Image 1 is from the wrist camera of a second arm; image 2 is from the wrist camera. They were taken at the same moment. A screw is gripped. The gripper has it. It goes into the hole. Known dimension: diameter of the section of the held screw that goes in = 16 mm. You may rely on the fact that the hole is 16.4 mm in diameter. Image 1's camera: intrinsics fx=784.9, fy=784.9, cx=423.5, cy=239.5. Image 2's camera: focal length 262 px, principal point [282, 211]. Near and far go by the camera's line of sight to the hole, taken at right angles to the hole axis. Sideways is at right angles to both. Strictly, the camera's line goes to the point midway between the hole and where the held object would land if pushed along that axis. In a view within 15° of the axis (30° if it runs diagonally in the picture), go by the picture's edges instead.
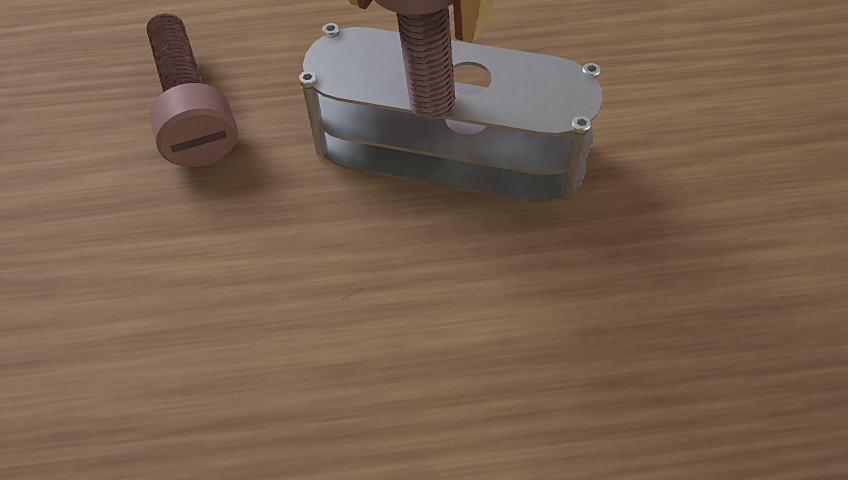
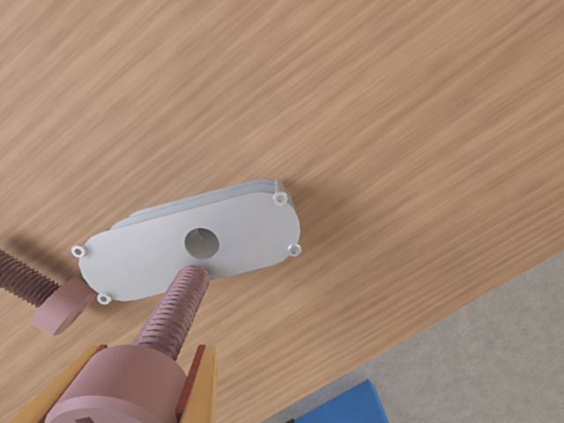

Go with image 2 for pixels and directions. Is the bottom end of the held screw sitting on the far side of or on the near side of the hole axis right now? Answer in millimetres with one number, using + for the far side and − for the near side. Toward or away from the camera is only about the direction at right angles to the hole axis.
17.3
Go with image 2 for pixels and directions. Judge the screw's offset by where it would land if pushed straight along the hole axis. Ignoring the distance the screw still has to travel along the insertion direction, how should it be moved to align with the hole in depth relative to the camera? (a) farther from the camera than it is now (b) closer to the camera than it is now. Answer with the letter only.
b
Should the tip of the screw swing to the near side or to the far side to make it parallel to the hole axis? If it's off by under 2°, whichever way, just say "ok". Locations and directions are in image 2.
Far side
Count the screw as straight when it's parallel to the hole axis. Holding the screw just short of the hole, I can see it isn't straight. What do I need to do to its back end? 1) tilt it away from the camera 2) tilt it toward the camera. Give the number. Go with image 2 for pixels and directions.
2
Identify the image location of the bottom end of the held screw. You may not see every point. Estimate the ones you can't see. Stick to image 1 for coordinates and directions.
[432, 103]
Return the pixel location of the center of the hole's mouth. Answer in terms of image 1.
[468, 77]
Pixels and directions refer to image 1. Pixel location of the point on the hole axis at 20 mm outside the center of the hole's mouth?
[470, 33]
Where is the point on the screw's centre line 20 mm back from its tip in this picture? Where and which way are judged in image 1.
[428, 61]
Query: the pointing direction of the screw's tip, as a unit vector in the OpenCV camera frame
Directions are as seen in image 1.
[0.08, 0.52, 0.85]
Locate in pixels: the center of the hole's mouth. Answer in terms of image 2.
[201, 244]
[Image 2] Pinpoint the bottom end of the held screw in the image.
[194, 277]
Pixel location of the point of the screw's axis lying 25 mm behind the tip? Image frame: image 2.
[174, 314]
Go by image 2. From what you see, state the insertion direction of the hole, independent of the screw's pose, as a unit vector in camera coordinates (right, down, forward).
[-0.03, -0.28, 0.96]
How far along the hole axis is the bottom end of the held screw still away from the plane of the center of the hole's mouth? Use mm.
0.7 mm
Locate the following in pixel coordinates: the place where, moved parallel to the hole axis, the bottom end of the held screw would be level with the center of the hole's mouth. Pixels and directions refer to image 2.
[194, 276]
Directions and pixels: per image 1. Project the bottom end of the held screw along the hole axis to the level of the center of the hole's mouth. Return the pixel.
[432, 104]
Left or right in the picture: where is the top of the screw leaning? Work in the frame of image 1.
Left
